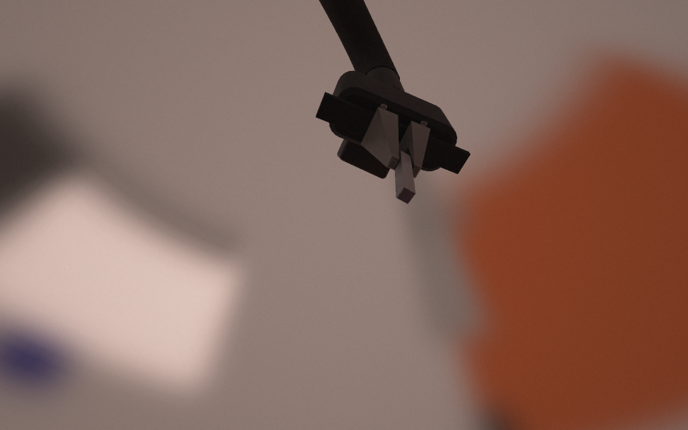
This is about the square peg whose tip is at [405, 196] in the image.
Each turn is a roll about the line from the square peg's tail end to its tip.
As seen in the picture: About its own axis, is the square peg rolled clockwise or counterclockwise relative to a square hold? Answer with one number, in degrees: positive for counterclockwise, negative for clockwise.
-6
